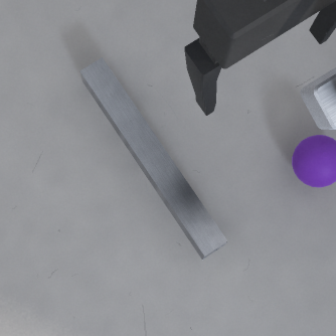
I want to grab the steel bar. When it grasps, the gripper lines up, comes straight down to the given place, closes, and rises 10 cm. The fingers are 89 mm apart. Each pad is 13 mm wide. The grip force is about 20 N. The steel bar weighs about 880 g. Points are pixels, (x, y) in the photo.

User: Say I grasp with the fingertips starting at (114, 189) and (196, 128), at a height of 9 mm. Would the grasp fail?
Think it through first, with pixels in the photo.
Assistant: Way in: clear.
The fingers overlap it by 17 mm from their tips.
Width at the pads: 23 mm
Once gripped, the pads press on it head-on.
Weight: about 880 g
Center of mass: (151, 157), 2 mm horizontally from the middle of where it's gripped
The pads can hold that.
Answer: No.
